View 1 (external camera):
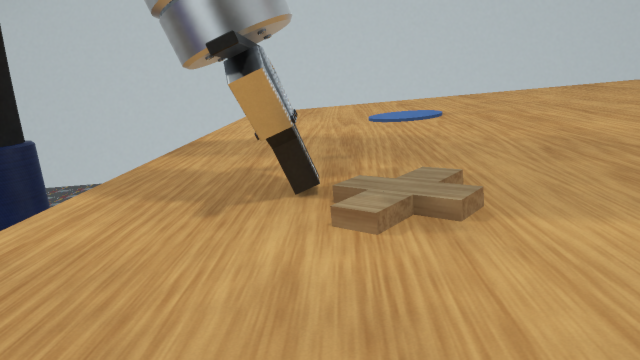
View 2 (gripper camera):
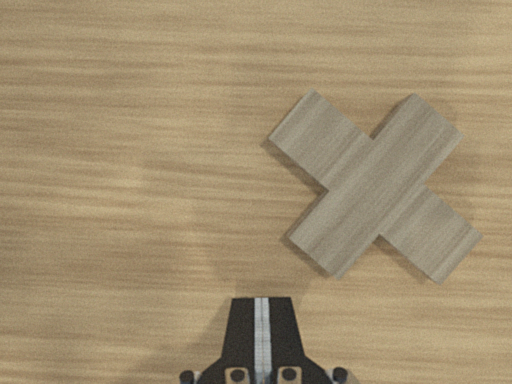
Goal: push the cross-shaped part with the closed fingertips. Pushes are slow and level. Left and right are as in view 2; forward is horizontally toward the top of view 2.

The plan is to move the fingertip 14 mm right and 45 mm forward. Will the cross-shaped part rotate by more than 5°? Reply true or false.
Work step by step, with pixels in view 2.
The push goes from [261, 313] to [297, 202].
In view 2, it goes mostly up.
The center of mass is at [372, 186].
The push's line passes left of the center of mass.
Pushing up, left of the center of mass, turns it clockwise.
Answer: true
